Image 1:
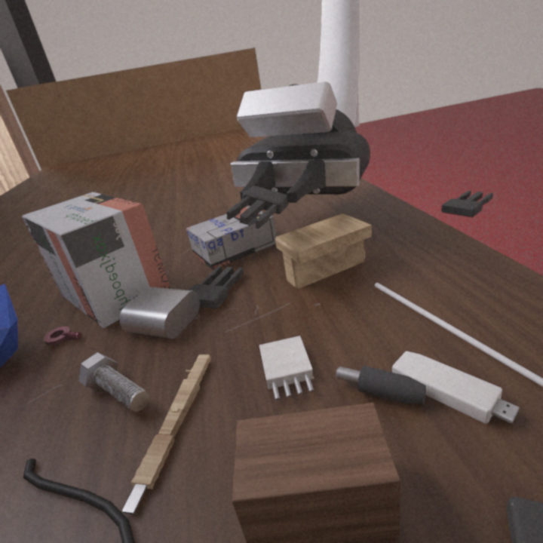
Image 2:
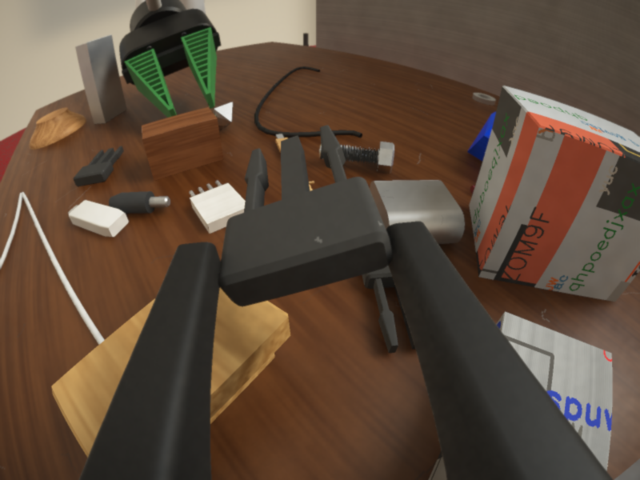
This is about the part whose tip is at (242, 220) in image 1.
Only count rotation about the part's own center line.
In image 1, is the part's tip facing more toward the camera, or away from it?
toward
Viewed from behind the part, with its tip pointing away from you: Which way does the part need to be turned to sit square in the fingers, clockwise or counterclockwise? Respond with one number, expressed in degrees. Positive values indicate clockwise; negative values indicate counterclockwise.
+15
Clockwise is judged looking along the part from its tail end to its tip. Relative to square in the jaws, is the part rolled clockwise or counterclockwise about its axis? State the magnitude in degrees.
counterclockwise, 15°
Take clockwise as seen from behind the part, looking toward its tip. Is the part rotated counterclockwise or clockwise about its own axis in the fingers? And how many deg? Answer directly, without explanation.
counterclockwise, 15°
